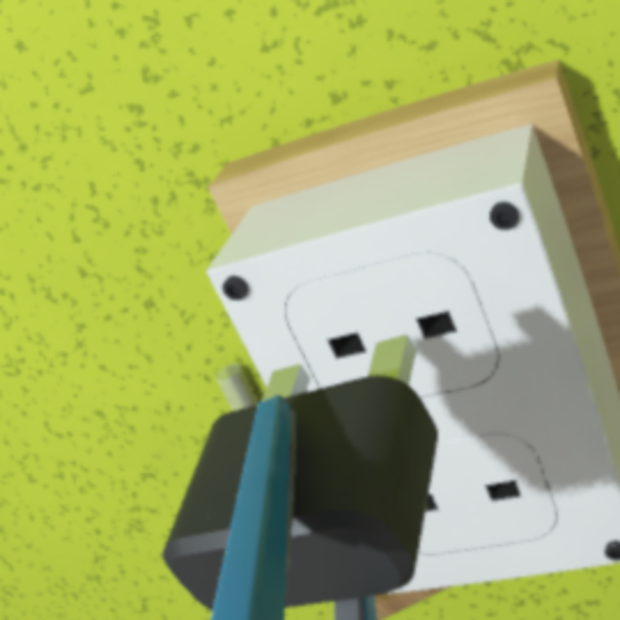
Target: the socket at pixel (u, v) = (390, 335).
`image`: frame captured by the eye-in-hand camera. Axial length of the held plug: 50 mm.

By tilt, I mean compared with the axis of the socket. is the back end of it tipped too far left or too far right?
right
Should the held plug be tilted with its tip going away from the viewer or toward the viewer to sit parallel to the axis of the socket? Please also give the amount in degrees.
5.6° away
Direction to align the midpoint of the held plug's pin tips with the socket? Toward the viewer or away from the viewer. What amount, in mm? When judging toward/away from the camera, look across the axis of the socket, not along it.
17.3 mm away
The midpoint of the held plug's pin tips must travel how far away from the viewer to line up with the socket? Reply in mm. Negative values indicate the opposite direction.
17.3
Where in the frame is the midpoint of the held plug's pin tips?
(343, 358)
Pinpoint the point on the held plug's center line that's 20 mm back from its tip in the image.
(321, 435)
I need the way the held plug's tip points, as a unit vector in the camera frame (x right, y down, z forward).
[0.21, -0.68, 0.70]
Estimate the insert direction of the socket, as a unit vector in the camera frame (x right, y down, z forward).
[0.25, -0.59, 0.77]
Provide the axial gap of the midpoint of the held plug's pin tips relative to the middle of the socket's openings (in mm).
37.6
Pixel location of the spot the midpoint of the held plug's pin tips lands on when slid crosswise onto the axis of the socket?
(354, 439)
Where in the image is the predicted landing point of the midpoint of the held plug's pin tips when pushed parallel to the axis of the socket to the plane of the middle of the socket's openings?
(382, 261)
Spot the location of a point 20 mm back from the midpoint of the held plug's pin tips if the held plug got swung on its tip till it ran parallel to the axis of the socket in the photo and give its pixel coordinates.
(316, 425)
